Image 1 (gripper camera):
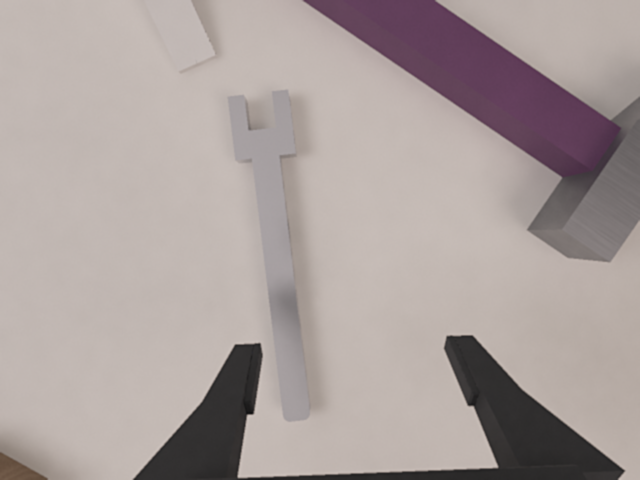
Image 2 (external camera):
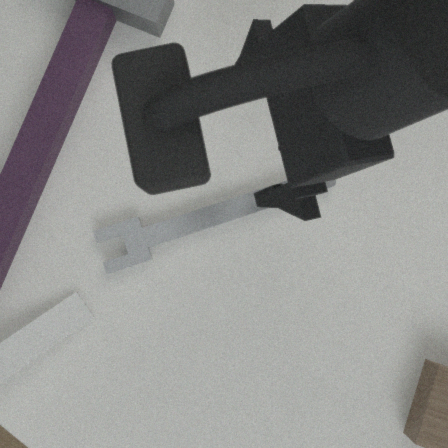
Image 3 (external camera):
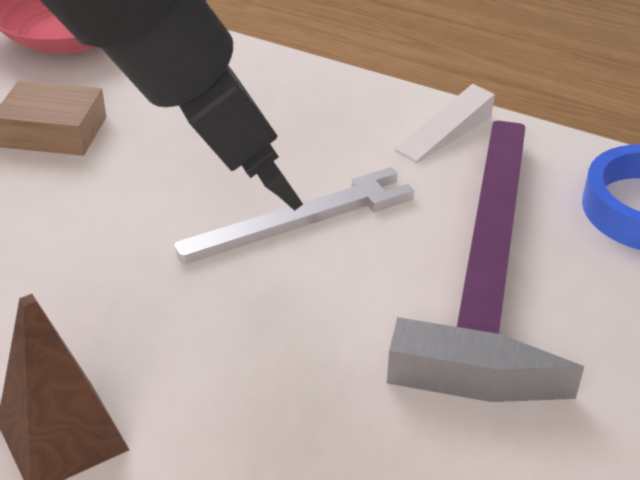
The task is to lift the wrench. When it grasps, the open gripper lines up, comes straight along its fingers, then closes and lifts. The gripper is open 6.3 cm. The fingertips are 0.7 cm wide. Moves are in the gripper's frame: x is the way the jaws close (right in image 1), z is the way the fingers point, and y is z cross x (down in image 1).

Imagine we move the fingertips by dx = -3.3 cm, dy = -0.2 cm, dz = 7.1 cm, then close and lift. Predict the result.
The fingers miss it, and close on air.

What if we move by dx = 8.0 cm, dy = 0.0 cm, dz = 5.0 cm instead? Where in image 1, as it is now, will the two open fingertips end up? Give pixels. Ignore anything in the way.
(444, 257) and (578, 252)

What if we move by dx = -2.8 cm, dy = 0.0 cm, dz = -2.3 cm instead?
(155, 415) and (374, 407)

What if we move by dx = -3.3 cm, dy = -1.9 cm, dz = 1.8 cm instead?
(170, 275) and (344, 268)

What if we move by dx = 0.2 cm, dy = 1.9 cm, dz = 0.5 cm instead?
(274, 371) and (437, 365)
